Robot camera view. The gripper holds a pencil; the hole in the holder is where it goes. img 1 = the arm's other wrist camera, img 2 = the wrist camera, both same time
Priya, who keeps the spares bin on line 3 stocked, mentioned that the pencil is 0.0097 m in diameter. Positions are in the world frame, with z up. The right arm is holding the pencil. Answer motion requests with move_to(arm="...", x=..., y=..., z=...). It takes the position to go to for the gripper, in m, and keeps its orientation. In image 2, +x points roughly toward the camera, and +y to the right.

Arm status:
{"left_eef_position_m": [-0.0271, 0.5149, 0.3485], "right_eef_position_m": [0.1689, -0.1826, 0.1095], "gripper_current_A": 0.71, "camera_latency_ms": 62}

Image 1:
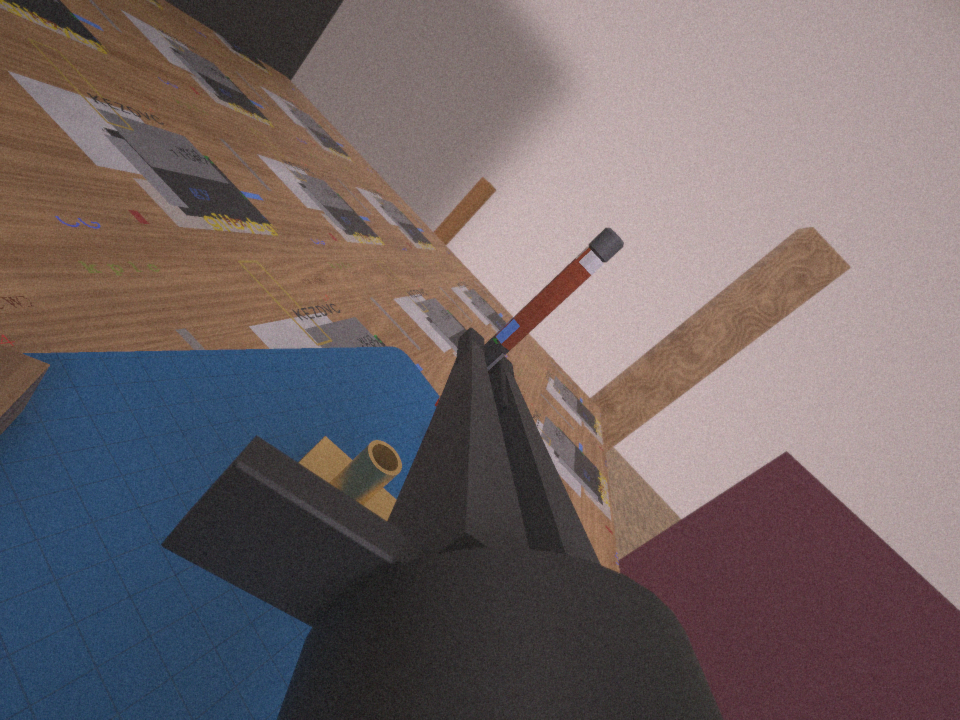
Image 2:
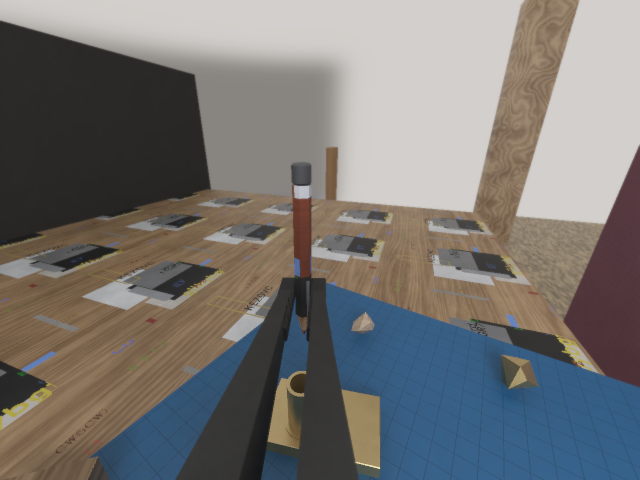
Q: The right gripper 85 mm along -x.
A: move_to(arm="right", x=0.0839, y=-0.1826, z=0.1095)
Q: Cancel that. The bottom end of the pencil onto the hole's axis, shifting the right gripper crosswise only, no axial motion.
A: move_to(arm="right", x=0.1777, y=-0.1847, z=0.1095)
